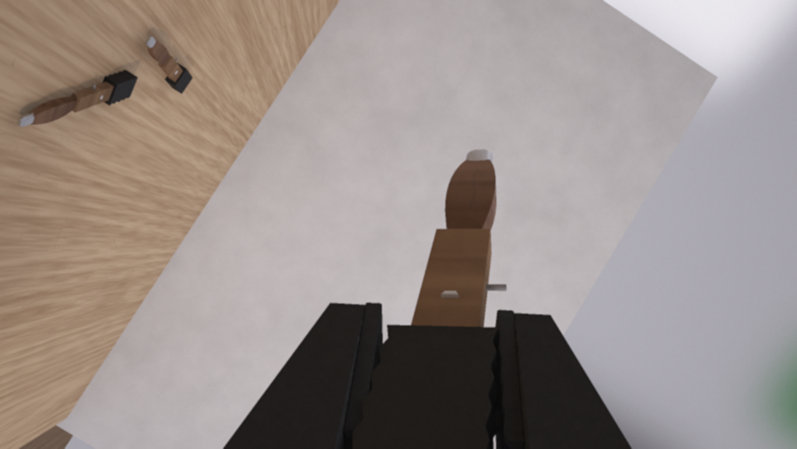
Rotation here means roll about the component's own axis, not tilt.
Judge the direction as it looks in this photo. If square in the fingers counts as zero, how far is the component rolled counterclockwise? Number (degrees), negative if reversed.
6.3
